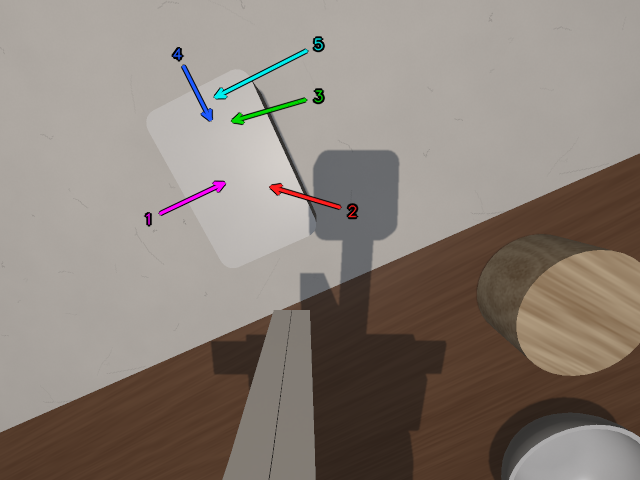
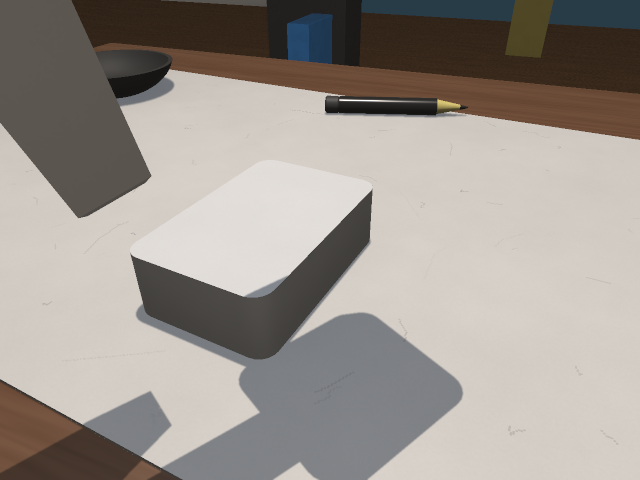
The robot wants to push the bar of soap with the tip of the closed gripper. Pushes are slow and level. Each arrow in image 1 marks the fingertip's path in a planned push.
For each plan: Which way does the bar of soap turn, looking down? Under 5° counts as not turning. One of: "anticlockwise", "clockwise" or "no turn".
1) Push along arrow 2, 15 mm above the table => clockwise
